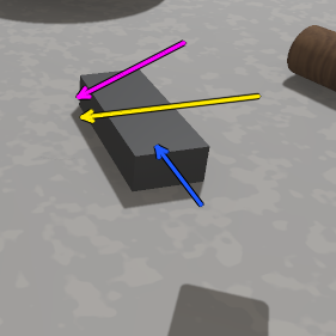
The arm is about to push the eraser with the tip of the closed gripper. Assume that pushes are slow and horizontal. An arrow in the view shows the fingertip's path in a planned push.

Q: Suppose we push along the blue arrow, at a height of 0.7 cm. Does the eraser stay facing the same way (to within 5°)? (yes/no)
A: yes
